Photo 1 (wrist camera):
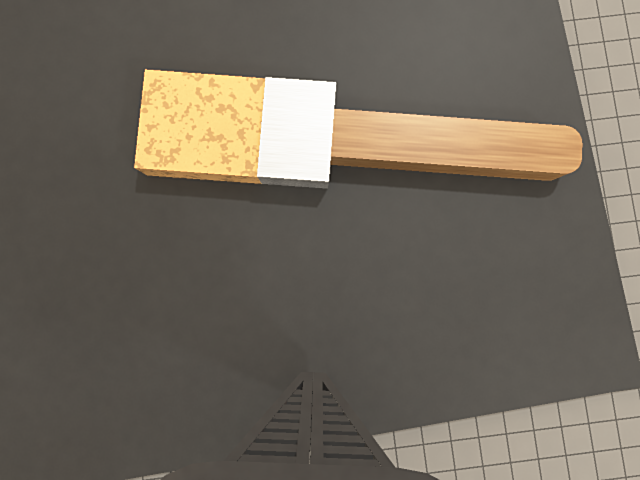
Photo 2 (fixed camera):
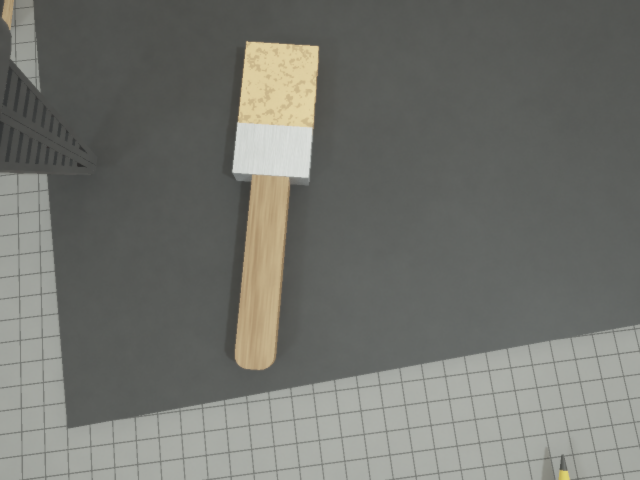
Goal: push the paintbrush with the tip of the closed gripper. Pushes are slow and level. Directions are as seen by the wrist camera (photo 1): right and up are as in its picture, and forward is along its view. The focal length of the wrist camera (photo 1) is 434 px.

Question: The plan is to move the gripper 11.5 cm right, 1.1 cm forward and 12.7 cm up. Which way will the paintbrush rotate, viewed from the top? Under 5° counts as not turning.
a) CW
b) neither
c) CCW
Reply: c

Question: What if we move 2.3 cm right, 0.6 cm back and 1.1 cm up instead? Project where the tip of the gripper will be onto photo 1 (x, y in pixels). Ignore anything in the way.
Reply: [379, 366]
